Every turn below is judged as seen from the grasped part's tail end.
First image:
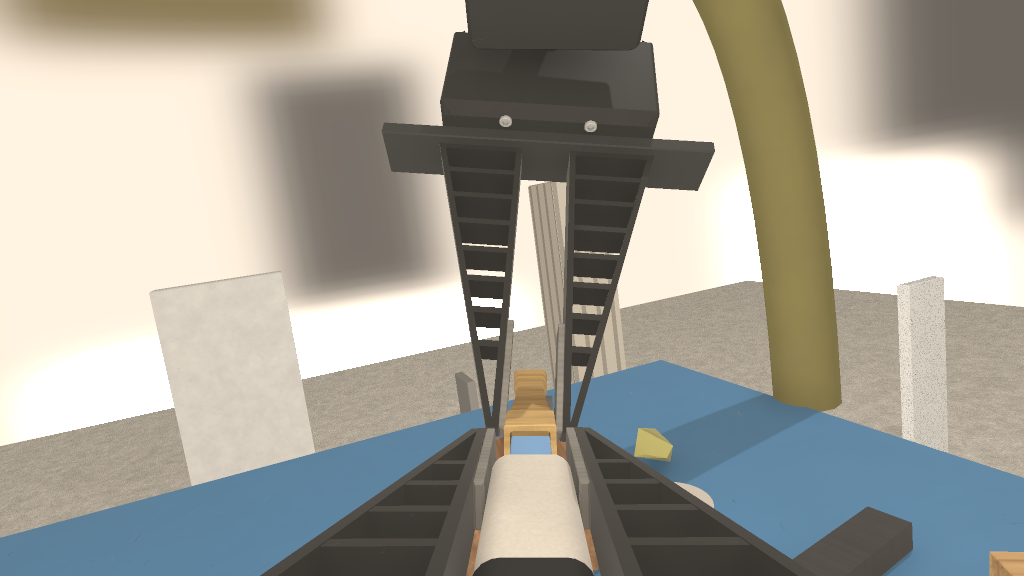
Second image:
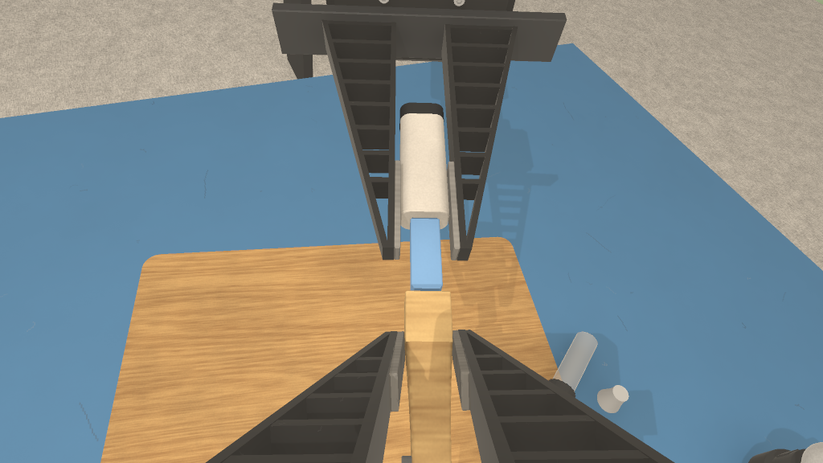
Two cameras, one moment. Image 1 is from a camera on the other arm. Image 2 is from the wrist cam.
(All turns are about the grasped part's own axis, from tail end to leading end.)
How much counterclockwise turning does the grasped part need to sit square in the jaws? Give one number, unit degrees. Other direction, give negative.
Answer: 5
